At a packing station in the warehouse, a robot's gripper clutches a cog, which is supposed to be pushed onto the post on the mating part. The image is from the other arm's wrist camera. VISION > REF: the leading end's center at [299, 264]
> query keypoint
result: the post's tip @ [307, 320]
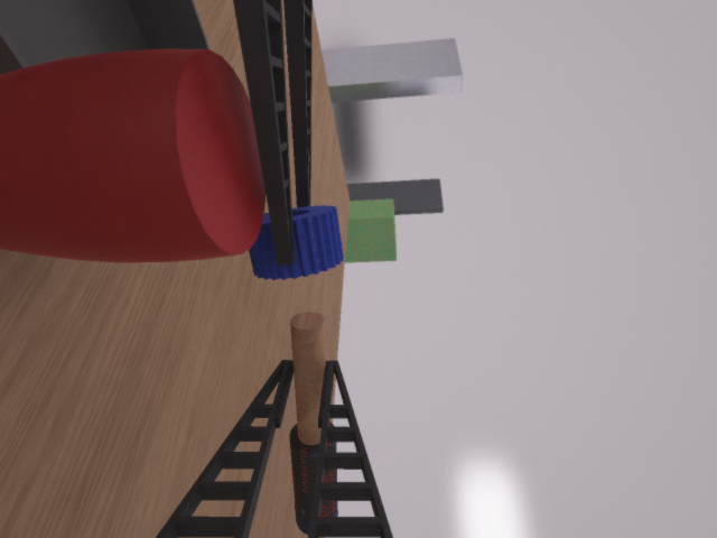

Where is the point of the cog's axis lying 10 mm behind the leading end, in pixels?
[294, 238]
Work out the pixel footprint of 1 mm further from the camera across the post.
1.4
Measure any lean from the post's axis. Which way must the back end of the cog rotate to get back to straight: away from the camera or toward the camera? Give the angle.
Toward the camera, 7.9°
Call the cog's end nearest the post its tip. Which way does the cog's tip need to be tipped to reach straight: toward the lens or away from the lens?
Away from the lens, by 7.9°.
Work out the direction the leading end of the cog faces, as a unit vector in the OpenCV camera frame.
[0.12, 0.95, 0.29]
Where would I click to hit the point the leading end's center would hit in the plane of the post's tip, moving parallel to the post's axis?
[302, 318]
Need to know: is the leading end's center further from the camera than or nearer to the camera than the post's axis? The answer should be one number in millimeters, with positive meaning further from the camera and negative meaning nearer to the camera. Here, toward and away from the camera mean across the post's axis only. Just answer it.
2
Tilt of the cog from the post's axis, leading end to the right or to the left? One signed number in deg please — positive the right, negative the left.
6.7
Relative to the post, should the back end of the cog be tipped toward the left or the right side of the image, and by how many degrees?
Toward the right side, 6.7 degrees
